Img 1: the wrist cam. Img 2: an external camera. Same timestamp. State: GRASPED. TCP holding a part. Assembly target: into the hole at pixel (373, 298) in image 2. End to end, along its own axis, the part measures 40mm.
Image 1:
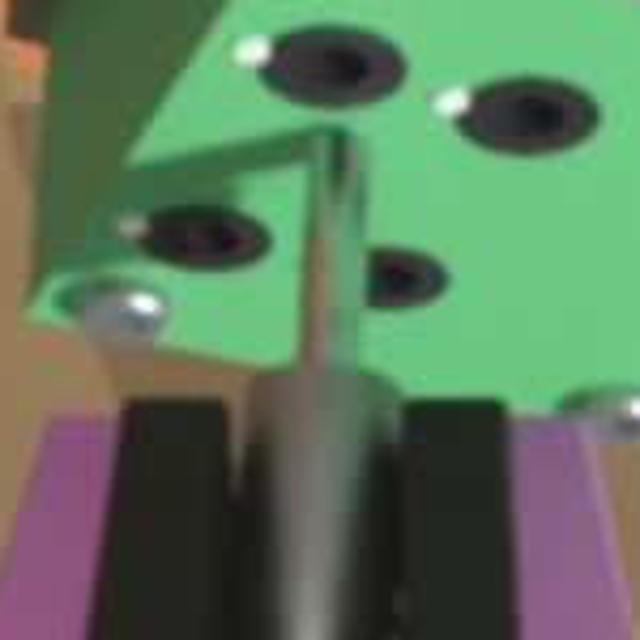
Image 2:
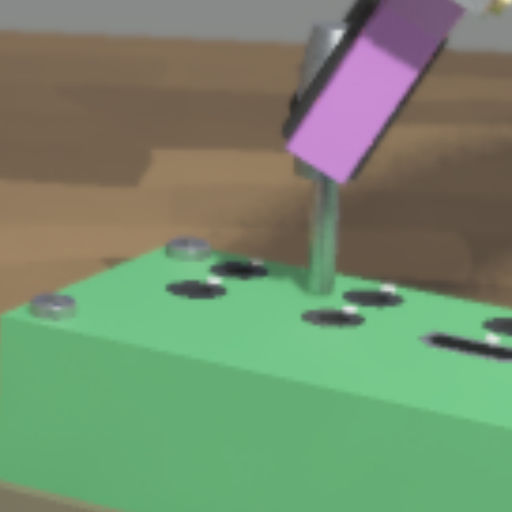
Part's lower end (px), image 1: [341, 140]
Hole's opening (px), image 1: [332, 67]
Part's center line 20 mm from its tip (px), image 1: [323, 427]
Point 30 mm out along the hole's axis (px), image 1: [320, 526]
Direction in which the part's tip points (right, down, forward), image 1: [0.04, -0.91, 0.41]
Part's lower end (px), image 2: [320, 293]
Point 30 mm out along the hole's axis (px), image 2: [384, 100]
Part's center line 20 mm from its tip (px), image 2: [327, 161]
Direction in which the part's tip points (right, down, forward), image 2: [-0.05, 0.99, 0.11]
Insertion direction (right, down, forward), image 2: [-0.04, 0.99, 0.14]
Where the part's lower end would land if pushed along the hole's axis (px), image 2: [319, 294]
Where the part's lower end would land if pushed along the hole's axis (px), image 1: [342, 137]
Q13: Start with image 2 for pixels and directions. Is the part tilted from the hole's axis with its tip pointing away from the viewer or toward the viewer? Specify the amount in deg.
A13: Toward, 2°
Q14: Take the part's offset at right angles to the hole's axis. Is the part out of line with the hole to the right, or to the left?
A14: left
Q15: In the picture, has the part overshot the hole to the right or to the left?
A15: It has overshot to the left.
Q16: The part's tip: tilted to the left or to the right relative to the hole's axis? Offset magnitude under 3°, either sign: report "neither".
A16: neither
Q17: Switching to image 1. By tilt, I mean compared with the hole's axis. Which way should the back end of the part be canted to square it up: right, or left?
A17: It should be canted right.
